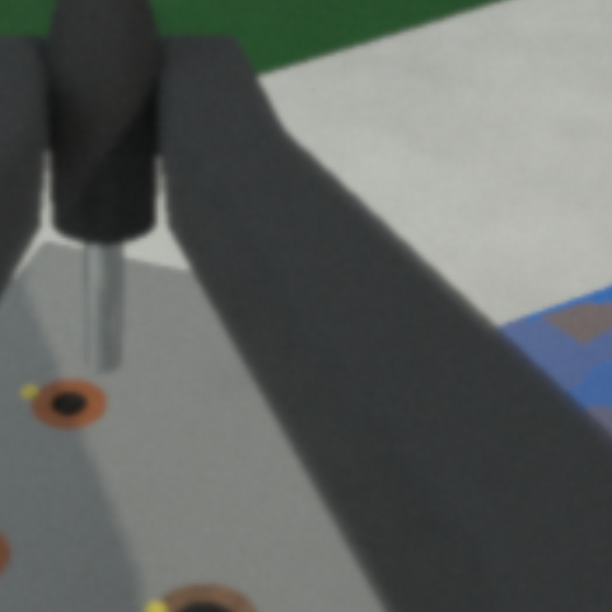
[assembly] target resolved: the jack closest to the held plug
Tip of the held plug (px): (104, 365)
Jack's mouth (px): (69, 403)
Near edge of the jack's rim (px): (69, 416)
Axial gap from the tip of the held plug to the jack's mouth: 10.5 mm
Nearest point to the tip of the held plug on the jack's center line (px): (64, 333)
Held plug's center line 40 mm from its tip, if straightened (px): (89, 26)
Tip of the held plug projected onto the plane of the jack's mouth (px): (107, 436)

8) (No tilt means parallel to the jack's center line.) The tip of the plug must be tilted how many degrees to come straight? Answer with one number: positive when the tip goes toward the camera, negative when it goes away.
-5°

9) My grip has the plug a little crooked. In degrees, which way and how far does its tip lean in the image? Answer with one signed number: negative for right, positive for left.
2°

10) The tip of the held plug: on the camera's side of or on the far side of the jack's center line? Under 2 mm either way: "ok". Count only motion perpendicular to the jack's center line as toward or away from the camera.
Camera's side

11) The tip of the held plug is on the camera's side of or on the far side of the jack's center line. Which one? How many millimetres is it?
Camera's side, 5.8 mm
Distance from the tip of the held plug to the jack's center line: 7.1 mm
